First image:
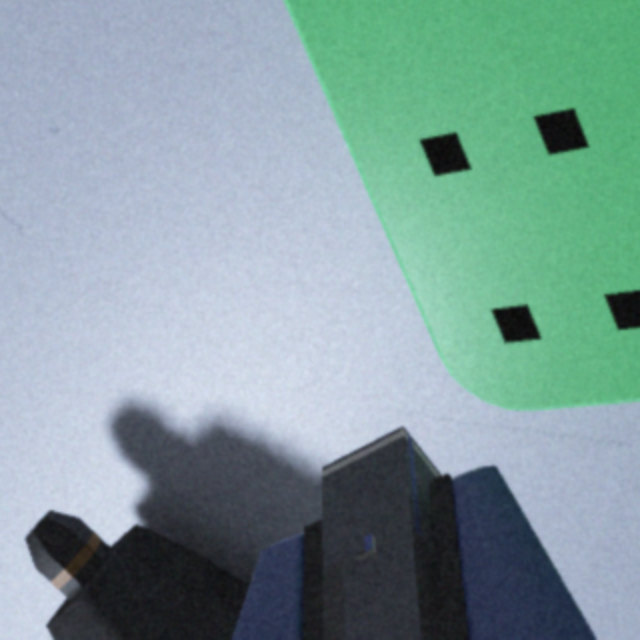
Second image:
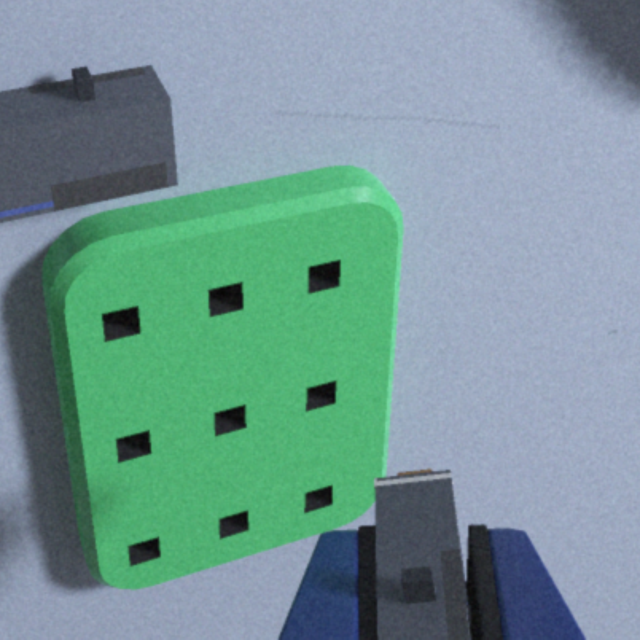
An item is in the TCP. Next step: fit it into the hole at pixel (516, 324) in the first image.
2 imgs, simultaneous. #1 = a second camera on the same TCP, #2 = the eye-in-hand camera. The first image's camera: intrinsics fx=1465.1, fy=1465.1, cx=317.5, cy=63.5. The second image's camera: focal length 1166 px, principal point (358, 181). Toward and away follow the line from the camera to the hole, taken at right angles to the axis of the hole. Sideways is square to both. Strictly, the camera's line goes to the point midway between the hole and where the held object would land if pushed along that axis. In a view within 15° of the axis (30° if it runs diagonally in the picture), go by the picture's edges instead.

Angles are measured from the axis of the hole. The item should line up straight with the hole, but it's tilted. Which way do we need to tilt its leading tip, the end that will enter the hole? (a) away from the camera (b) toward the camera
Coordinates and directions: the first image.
b

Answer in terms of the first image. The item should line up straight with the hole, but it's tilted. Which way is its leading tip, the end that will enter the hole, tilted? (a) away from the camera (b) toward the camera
a

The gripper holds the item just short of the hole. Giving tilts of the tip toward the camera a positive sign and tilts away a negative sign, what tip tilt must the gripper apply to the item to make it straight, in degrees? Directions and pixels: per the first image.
+11°

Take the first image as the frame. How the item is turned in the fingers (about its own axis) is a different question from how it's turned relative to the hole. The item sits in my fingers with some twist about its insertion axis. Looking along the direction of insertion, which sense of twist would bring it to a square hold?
Clockwise

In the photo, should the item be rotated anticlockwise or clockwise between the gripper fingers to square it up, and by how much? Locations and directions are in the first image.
It should be rotated 7° clockwise between the fingers.

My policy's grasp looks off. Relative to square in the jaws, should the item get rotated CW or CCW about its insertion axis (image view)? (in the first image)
CW

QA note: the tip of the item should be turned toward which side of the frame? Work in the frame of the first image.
Right

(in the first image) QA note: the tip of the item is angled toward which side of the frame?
Left

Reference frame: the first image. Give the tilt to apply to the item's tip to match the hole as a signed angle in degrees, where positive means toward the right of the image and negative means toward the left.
+22°

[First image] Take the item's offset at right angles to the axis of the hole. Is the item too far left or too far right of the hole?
left

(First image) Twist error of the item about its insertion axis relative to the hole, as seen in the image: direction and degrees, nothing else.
counterclockwise 9°

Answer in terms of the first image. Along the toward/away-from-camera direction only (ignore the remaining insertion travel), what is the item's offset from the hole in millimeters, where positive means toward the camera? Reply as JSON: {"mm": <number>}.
{"mm": 5}

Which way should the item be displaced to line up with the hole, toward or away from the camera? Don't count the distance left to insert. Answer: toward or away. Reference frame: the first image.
away
